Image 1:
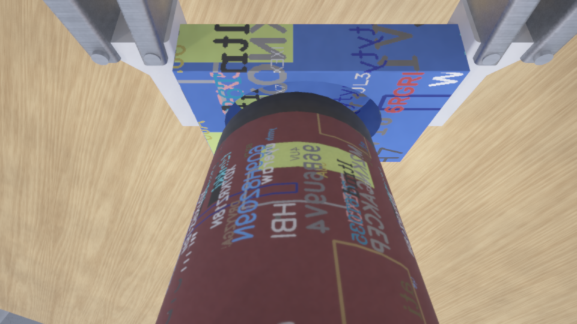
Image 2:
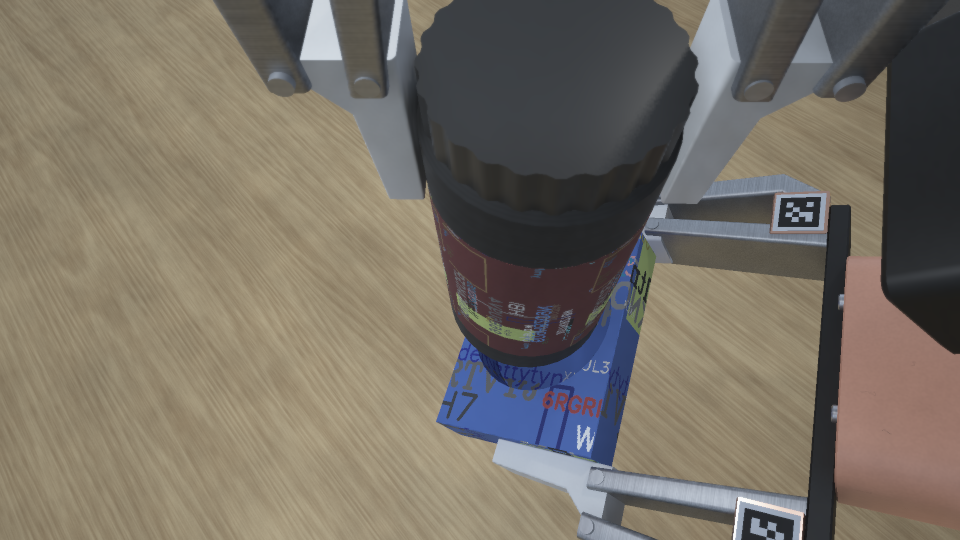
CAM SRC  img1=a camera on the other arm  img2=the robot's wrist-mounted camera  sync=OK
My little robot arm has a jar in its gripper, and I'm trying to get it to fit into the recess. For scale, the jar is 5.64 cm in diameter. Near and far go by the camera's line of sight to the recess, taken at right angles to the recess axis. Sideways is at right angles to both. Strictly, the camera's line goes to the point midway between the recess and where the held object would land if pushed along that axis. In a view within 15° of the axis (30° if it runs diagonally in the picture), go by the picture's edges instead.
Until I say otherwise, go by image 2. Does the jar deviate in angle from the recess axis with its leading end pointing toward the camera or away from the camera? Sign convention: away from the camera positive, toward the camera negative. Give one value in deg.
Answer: 27

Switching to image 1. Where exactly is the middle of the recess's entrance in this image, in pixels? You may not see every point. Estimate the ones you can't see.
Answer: (302, 127)

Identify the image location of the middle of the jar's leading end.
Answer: (295, 161)

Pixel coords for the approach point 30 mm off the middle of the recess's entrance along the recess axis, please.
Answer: (303, 204)

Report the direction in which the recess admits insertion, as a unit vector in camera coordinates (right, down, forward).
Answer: [0.00, -0.92, 0.40]

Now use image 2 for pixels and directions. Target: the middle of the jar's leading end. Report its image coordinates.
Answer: (525, 295)

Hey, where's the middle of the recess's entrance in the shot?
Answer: (539, 318)

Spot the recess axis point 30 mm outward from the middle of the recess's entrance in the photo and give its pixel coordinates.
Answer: (501, 282)

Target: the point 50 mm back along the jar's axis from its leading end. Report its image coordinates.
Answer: (533, 231)

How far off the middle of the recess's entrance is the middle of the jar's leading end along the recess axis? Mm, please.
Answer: 14.2 mm

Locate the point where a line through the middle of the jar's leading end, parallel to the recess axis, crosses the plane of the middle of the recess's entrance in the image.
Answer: (542, 312)

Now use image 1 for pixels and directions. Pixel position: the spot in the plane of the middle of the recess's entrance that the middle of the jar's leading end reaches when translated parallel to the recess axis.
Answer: (295, 127)

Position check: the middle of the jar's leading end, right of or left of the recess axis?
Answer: Left
